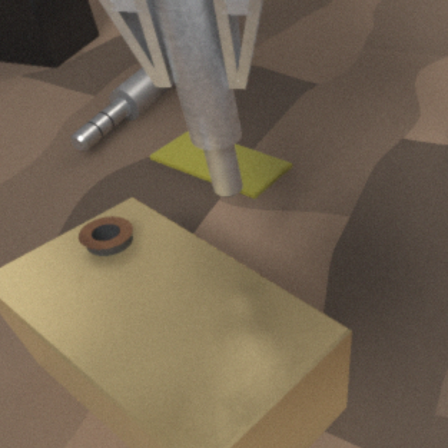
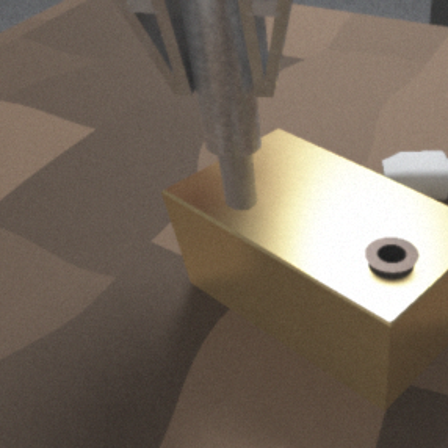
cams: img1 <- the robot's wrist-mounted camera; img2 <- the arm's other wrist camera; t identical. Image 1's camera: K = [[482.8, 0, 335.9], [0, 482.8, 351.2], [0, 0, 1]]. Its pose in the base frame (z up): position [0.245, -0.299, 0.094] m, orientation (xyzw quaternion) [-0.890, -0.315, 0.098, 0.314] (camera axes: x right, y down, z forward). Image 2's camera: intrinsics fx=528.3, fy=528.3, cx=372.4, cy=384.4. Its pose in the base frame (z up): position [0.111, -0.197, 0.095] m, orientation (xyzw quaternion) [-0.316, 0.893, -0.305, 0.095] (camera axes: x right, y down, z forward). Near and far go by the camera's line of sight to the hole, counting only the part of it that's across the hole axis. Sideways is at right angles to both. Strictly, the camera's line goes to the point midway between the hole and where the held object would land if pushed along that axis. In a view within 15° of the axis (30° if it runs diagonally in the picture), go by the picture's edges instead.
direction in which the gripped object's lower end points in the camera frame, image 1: [0.03, 0.60, 0.80]
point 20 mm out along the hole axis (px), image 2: [398, 155]
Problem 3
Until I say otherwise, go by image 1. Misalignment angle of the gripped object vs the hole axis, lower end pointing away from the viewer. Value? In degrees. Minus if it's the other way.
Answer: 0
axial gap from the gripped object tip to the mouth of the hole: 10 mm
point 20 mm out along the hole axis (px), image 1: [65, 139]
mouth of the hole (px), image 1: [105, 232]
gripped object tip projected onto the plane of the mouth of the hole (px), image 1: [236, 234]
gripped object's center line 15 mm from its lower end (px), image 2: [230, 118]
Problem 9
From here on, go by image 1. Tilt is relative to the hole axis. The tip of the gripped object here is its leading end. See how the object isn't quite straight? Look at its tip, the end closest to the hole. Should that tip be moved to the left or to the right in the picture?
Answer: Left
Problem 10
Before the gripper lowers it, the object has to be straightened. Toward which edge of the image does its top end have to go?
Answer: Right
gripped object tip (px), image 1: [229, 191]
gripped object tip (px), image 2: [242, 204]
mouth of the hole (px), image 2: [391, 253]
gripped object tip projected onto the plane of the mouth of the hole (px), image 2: [251, 251]
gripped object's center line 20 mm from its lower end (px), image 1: [203, 81]
